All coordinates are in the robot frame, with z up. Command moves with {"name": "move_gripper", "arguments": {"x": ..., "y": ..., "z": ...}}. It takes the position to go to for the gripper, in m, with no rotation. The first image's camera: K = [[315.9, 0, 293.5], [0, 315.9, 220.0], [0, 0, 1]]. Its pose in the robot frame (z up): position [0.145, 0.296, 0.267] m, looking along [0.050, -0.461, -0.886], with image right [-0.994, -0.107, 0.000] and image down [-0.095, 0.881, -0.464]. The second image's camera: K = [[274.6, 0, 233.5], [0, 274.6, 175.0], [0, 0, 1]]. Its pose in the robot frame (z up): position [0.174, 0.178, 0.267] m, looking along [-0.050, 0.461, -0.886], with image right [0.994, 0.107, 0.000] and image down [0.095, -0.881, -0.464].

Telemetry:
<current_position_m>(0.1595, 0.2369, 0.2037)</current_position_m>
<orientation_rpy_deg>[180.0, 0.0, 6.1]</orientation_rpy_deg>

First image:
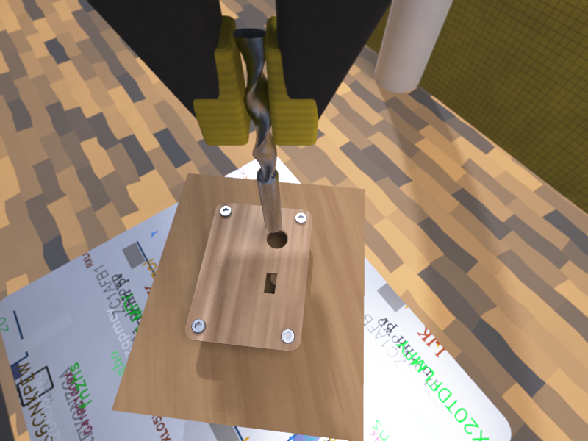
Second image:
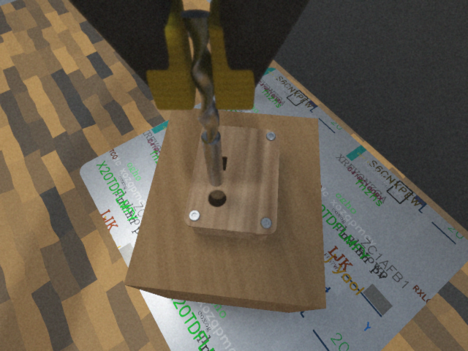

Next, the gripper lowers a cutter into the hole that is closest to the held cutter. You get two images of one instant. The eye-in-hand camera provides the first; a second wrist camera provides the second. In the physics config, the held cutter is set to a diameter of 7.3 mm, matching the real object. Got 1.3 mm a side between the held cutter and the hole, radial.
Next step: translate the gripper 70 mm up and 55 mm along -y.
{"name": "move_gripper", "arguments": {"x": 0.1595, "y": 0.1819, "z": 0.2737}}
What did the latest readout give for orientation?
[180.0, 0.0, 6.1]
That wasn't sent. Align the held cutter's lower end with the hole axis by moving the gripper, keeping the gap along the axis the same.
{"name": "move_gripper", "arguments": {"x": 0.1592, "y": 0.2351, "z": 0.2037}}
